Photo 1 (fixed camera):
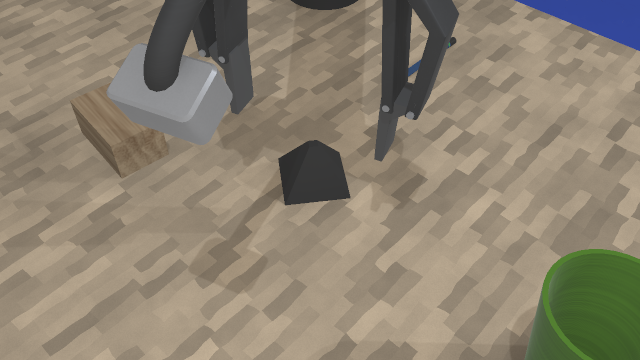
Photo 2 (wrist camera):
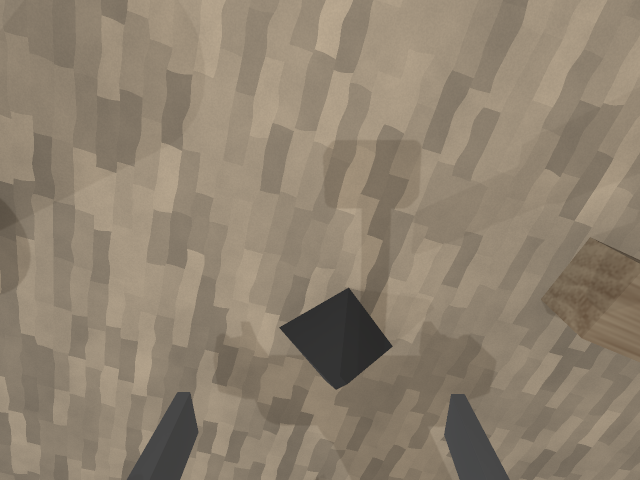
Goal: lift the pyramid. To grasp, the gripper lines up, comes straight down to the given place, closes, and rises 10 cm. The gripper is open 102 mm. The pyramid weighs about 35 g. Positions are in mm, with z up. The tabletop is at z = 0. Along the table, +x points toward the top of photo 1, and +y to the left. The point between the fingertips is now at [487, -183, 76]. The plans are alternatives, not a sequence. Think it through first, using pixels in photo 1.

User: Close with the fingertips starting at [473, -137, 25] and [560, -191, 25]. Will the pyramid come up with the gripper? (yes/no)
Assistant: Open fingertips: [247, 189] and [322, 113]
Their height above the table: 25 mm
Way in: clear.
The fingers overlap it by 6 mm from their tips.
They meet a corner or a slope.
That's too steep for friction to hold.
Answer: no

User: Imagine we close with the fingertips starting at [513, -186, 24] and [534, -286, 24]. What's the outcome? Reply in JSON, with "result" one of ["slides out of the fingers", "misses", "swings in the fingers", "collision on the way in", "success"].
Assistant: Open fingertips: [315, 153] and [439, 135]
Their height above the table: 24 mm
Way in: a finger hits the pyramid at [315, 140].
Answer: {"result": "collision on the way in"}
